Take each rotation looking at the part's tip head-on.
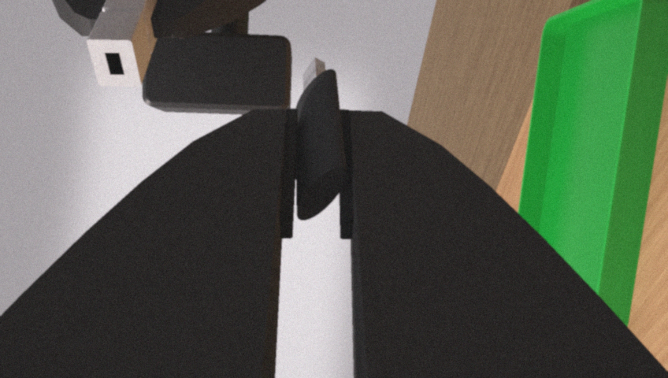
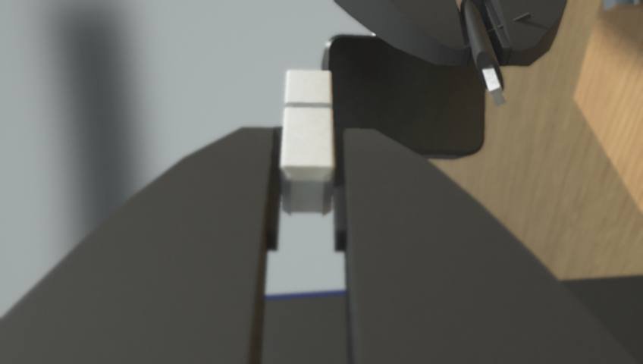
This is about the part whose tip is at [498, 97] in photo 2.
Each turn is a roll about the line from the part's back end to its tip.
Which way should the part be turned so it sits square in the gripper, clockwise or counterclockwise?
clockwise

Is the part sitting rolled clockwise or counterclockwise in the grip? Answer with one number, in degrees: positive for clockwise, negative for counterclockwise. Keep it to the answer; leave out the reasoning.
-30.8
